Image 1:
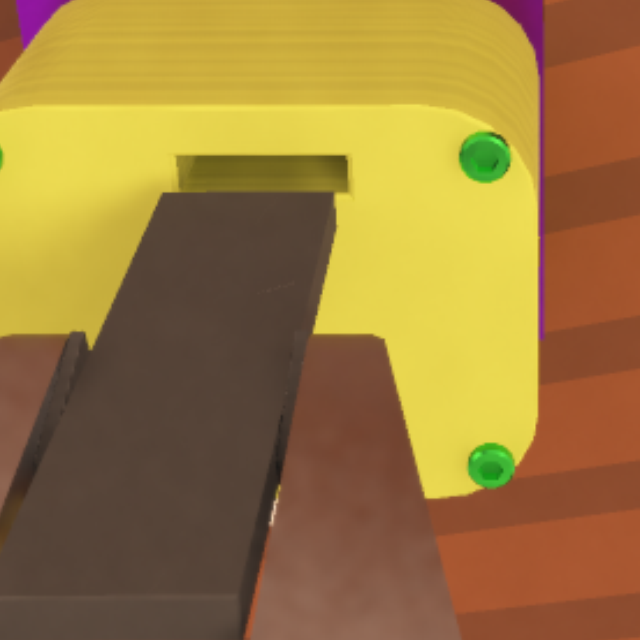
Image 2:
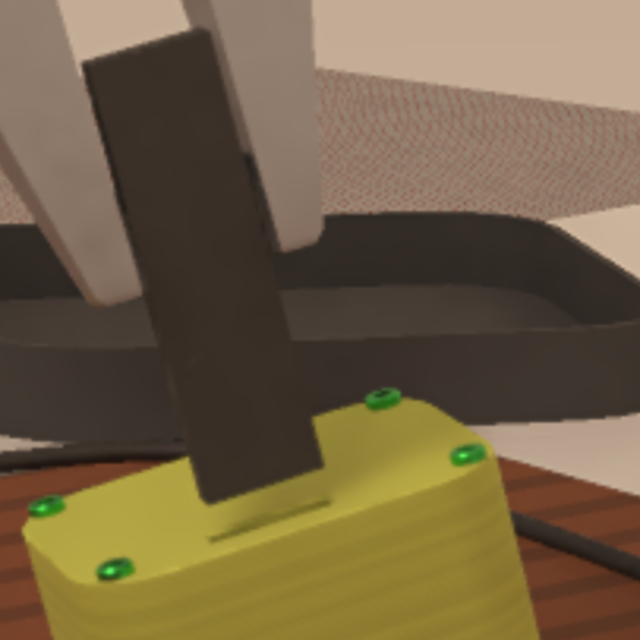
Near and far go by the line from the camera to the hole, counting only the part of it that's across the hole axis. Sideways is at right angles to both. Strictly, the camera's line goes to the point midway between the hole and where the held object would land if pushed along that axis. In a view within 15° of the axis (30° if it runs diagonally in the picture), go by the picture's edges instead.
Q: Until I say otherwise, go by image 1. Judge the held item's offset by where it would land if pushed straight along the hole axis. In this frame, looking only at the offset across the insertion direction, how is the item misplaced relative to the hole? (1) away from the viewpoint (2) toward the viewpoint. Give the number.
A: 1
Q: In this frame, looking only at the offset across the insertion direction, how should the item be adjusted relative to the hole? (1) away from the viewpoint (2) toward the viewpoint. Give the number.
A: 2
